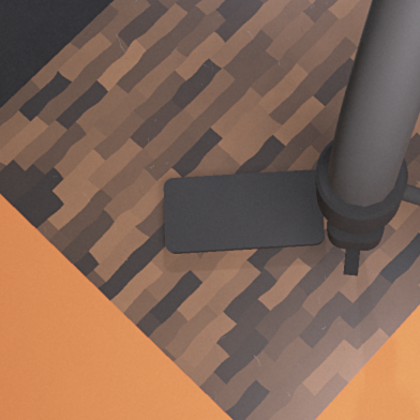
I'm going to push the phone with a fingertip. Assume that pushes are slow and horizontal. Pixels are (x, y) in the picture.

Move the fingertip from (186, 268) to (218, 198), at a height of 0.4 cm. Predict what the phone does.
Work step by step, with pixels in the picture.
In the picture, it goes mostly up.
The center of mass is at (244, 211).
The push's line passes left of the center of mass.
Pushing up, left of the center of mass, turns it clockwise.
Answer: It slides, and turns clockwise by about 35° (seen from above).
